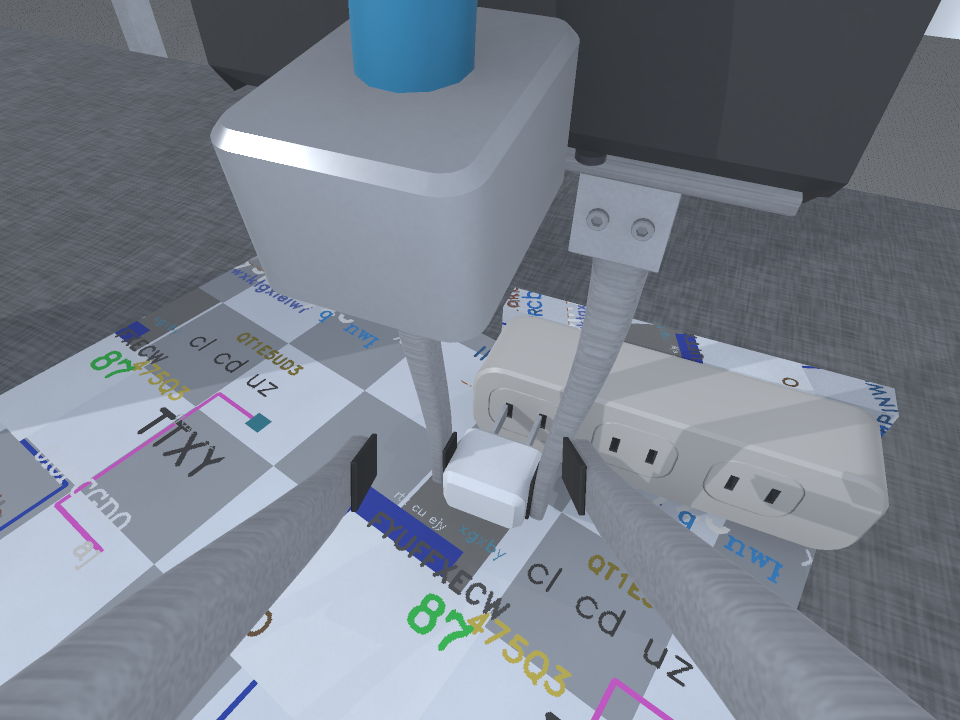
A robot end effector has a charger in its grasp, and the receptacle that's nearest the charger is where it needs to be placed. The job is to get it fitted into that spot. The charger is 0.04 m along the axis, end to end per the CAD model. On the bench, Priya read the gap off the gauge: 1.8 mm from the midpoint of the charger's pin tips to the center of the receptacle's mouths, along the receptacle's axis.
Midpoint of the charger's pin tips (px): [522, 415]
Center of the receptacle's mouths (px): [525, 415]
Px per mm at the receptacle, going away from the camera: 1.7
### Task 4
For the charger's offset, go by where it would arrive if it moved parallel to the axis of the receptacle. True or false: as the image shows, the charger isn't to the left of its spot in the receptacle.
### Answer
False
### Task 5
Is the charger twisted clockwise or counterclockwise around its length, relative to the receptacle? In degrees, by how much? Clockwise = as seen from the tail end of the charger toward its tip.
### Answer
0.0°
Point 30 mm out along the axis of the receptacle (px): [495, 480]
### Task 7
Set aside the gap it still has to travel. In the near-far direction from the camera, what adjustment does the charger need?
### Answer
Move it farther from the camera.
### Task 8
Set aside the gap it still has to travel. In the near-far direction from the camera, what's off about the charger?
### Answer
It's too near the camera.
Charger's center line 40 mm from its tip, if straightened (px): [479, 505]
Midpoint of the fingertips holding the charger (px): [489, 493]
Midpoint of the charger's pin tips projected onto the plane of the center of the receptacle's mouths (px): [524, 411]
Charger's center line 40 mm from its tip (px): [479, 505]
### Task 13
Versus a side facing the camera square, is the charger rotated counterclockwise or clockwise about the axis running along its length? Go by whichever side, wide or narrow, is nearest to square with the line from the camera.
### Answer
Counterclockwise
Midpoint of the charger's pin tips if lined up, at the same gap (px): [523, 419]
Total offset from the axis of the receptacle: 2.1 mm
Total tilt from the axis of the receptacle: 0.0°
